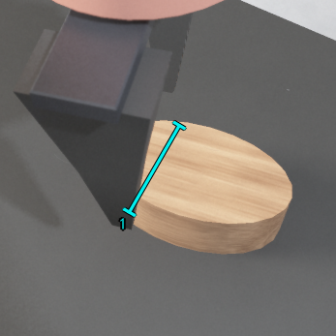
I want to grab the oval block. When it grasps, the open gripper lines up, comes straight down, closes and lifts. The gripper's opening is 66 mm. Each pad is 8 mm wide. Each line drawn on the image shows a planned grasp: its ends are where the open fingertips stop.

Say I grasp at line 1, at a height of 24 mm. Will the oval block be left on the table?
No.
